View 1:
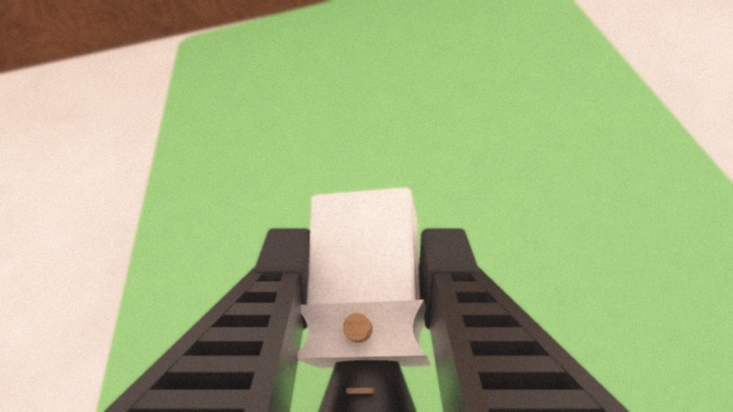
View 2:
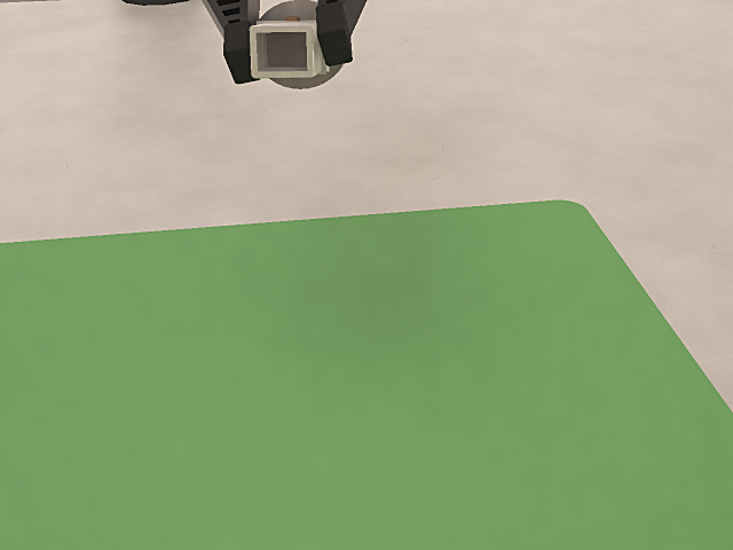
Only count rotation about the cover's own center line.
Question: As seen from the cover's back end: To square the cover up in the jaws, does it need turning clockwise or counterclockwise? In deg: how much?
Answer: clockwise, 10°
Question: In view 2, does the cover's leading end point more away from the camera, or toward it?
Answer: toward
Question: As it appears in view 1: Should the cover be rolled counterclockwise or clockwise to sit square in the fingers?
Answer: clockwise
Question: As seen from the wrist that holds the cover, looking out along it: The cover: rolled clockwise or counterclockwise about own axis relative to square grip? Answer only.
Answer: counterclockwise
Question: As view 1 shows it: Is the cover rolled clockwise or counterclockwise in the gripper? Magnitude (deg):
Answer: counterclockwise, 10°
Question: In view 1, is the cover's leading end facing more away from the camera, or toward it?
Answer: away
